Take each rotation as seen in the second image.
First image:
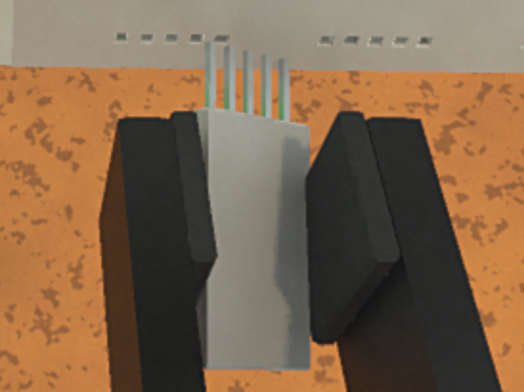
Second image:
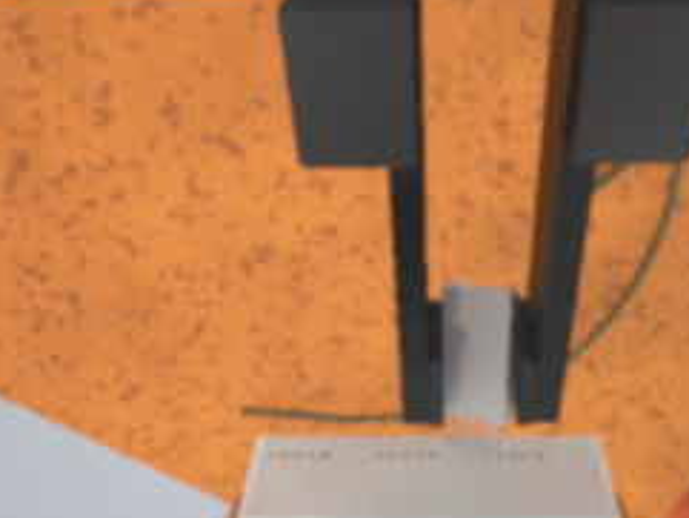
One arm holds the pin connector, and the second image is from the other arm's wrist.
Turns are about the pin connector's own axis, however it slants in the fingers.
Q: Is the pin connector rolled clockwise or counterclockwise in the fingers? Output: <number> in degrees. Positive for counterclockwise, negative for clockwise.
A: -29

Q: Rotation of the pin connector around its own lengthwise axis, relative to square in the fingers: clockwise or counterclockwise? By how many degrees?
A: 29 deg clockwise

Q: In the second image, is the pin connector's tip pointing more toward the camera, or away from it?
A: away
